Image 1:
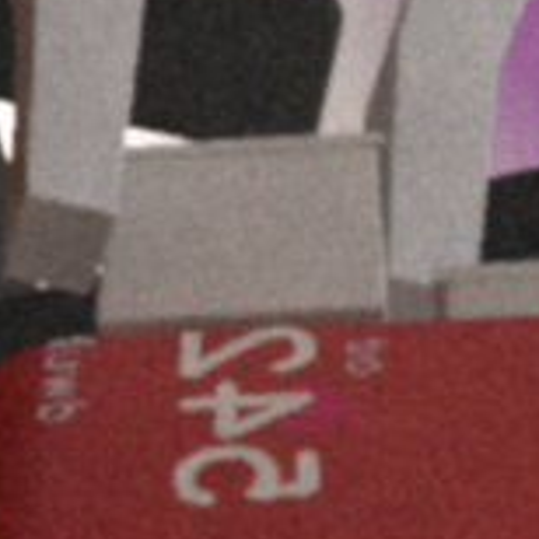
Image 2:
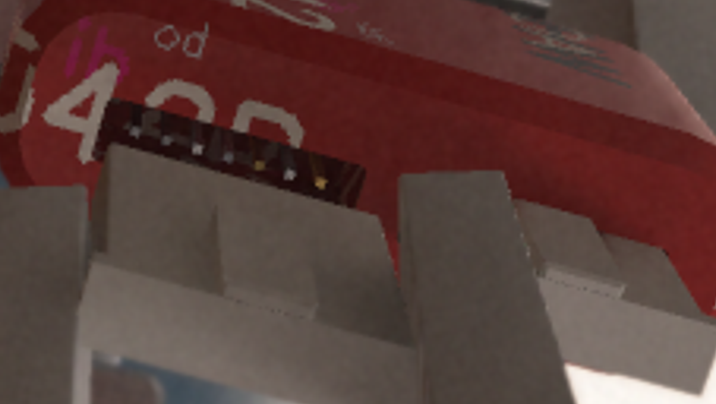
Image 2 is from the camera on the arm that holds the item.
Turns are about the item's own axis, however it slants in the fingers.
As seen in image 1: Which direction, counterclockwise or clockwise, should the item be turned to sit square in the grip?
Clockwise
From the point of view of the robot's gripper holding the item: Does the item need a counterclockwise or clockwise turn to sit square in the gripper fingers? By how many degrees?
19 deg counterclockwise
